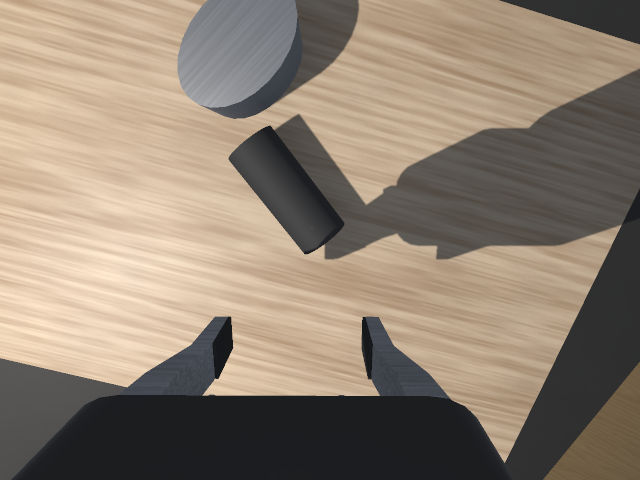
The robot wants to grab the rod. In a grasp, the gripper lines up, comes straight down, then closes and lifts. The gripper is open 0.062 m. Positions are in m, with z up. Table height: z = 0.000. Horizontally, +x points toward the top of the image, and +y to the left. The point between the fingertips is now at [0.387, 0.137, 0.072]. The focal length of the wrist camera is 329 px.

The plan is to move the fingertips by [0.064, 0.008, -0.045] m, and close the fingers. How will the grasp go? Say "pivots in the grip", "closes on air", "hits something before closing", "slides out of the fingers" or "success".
slides out of the fingers

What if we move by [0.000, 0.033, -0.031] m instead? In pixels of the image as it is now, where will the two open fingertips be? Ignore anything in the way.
[188, 304] and [296, 305]

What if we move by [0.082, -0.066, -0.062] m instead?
[360, 156] and [463, 156]

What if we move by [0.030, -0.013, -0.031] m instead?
[267, 253] and [380, 253]

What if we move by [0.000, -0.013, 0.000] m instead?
[259, 332] and [388, 332]
